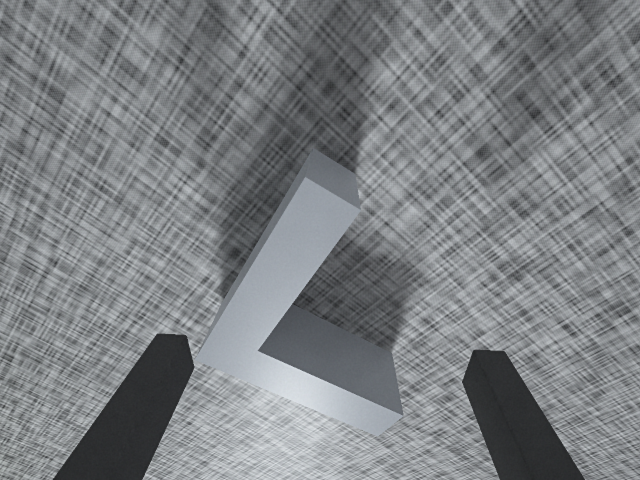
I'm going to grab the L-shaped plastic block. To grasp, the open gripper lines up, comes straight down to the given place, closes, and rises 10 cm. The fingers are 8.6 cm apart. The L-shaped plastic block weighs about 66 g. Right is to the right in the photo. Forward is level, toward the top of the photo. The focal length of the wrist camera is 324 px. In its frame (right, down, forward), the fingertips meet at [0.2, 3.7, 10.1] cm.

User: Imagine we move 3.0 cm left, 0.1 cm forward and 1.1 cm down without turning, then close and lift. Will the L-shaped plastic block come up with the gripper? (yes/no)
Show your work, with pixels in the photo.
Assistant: Open fingertips: [118, 321] and [366, 333]
Their height above the table: 2.7 cm
Way in: clear.
The fingers overlap it by 0.4 cm from their tips.
Width at the pads: 2.6 cm
Once gripped, the pads press on it about 5° from head-on.
Weight: about 66 g
Center of mass: [298, 315], 1.8 cm horizontally from the middle of where it's gripped
The pads can hold that.
Answer: yes
